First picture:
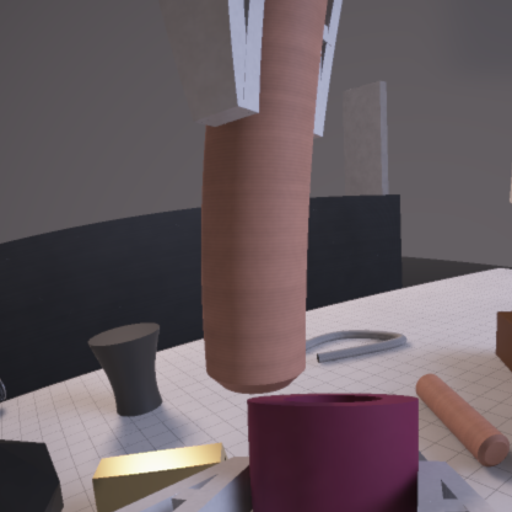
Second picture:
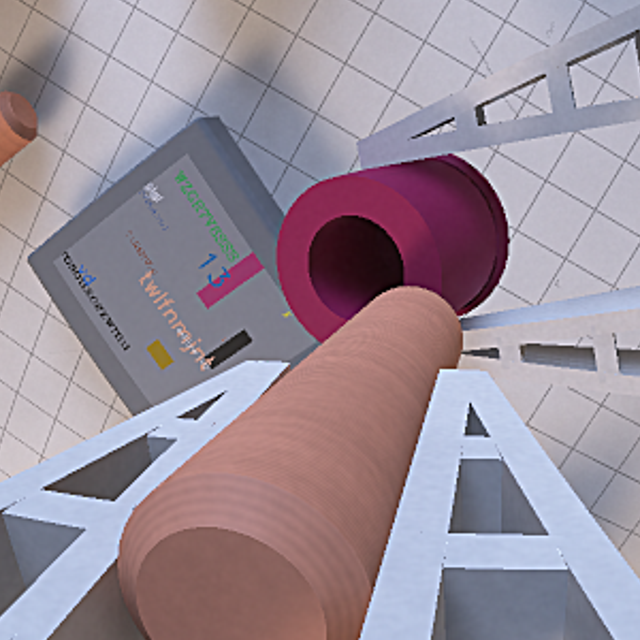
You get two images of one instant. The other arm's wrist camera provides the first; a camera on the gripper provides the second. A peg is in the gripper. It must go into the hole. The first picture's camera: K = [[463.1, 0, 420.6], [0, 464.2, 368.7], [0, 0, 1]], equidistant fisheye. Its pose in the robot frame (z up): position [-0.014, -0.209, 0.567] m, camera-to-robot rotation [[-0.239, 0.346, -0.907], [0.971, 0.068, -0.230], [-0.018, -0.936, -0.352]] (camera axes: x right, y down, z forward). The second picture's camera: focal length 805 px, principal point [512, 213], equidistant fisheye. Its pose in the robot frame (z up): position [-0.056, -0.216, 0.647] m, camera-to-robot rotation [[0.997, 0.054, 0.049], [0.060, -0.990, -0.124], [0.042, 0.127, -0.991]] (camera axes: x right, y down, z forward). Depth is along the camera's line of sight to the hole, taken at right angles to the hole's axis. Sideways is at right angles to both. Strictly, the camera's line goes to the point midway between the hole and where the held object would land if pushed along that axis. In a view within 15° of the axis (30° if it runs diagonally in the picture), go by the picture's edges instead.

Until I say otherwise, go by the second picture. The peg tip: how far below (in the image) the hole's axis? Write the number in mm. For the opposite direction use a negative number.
11.7
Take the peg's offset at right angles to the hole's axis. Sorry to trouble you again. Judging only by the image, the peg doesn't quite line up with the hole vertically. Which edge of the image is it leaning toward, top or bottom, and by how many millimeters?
Bottom, 11.7 mm
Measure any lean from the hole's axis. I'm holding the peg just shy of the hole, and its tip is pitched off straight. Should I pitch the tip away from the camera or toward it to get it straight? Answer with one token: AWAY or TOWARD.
TOWARD
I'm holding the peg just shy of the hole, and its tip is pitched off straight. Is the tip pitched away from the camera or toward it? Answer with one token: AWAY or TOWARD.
AWAY
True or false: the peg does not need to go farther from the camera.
False
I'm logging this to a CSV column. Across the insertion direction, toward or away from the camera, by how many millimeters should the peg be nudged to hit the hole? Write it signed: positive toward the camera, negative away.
-4.1
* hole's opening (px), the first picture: [332, 398]
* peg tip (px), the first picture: [256, 380]
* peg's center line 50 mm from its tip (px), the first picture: [272, 13]
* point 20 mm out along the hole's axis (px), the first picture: [333, 267]
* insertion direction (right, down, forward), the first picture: [0.00, 1.00, 0.01]
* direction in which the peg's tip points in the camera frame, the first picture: [-0.07, 0.94, 0.32]
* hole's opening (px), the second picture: [354, 269]
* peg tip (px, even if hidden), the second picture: [411, 336]
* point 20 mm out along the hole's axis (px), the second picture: [274, 308]
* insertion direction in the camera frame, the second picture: [0.30, -0.17, 0.94]
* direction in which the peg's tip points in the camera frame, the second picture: [0.01, -0.04, 1.00]
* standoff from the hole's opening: 3.0 mm
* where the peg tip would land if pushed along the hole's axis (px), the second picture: [420, 329]
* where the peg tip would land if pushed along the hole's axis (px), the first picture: [256, 402]
